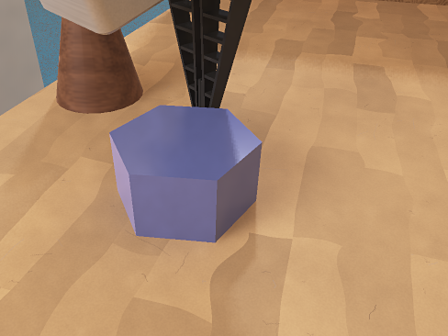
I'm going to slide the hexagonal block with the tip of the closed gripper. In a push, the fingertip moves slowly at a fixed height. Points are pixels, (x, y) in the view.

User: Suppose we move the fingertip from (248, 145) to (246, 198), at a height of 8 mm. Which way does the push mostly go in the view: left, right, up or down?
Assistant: down

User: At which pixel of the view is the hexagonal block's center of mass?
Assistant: (185, 167)

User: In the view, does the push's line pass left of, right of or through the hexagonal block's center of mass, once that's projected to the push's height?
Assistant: Right of it

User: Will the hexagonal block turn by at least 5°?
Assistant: Yes
